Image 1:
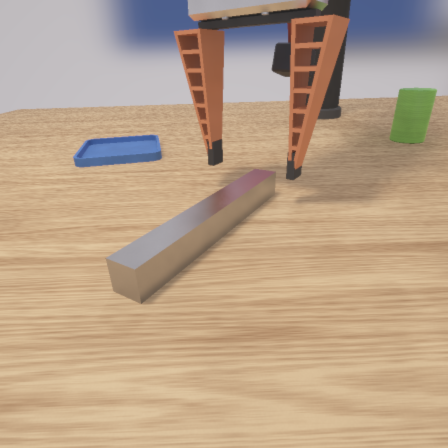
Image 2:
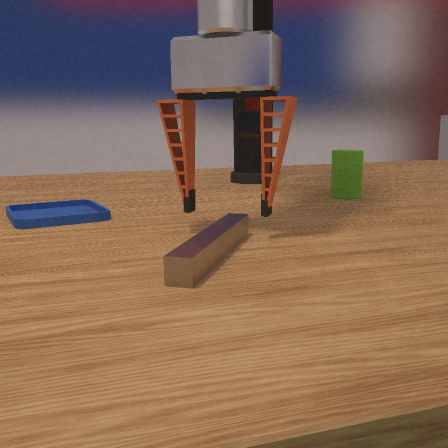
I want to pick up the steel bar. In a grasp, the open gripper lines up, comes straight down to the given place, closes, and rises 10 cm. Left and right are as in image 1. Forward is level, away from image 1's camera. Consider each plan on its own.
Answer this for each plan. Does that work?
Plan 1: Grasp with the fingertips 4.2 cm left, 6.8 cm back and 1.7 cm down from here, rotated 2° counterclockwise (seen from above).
Yes
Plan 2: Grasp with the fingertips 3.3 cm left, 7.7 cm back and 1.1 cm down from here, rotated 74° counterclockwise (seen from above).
No
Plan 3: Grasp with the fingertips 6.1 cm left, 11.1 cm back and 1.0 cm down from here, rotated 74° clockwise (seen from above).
No
